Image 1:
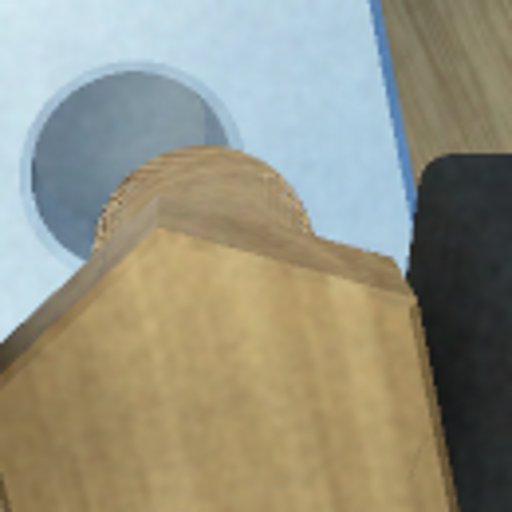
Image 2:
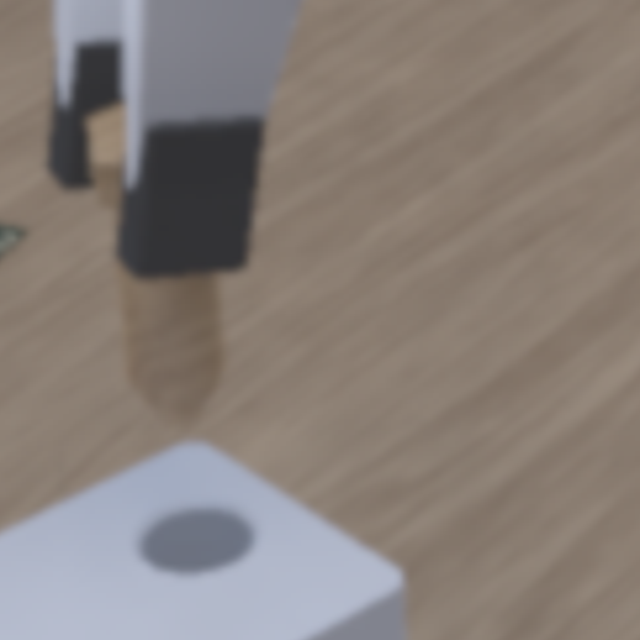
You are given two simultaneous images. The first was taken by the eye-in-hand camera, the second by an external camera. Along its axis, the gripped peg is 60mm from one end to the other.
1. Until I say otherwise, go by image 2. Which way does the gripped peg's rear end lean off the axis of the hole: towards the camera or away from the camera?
towards

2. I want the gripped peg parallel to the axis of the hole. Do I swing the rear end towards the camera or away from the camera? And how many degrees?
away, 5°

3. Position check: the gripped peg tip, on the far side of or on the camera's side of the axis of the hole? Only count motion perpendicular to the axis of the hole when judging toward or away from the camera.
far side

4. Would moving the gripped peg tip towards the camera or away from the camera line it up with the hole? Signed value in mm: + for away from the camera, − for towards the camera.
-4.0

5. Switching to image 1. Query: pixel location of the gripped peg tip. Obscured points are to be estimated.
(200, 227)

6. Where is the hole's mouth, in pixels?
(131, 175)

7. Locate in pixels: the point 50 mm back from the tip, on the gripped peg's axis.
(212, 412)

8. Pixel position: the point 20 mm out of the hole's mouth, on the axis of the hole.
(147, 218)

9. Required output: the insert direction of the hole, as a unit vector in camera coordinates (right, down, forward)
[0.06, -0.34, 0.94]

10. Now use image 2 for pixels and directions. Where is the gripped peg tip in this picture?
(178, 413)

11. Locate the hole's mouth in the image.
(196, 535)

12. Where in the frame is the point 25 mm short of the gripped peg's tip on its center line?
(170, 298)

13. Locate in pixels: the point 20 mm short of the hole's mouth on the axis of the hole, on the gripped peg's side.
(188, 441)

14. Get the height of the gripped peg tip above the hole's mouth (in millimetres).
23.4 mm

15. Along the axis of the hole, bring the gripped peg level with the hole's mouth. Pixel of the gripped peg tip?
(188, 523)

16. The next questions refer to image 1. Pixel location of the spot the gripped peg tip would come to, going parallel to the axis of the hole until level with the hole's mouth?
(175, 176)

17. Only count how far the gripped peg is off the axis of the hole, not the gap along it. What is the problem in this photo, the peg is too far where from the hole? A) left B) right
B

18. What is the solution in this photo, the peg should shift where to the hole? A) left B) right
A
